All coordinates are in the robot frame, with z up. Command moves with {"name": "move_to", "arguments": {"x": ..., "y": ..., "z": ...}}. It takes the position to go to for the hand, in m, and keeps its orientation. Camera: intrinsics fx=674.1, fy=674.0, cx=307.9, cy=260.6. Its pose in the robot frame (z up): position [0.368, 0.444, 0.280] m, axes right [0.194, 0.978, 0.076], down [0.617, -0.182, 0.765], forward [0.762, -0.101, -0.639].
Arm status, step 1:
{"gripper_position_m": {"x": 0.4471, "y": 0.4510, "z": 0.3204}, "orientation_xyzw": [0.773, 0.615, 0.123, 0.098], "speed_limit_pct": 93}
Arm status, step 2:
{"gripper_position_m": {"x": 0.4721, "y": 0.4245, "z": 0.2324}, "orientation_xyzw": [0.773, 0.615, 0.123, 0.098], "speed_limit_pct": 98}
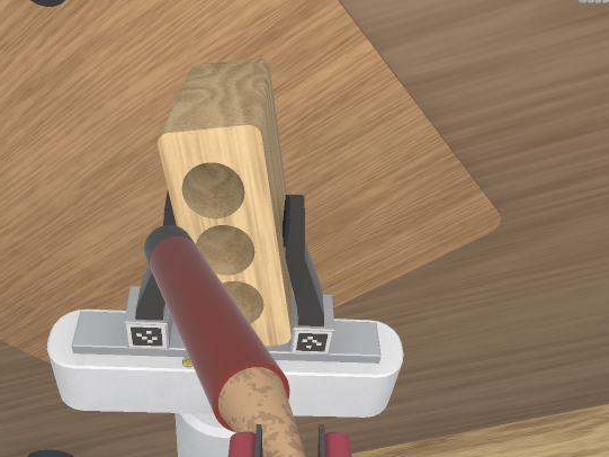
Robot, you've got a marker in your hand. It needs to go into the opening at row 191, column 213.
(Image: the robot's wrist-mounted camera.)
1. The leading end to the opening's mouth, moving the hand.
{"name": "move_to", "arguments": {"x": 0.4610, "y": 0.4427, "z": 0.2229}}
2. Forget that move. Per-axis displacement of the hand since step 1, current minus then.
{"x": 0.0250, "y": -0.0265, "z": -0.0880}
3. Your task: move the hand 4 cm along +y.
{"name": "move_to", "arguments": {"x": 0.4721, "y": 0.4645, "z": 0.2324}}
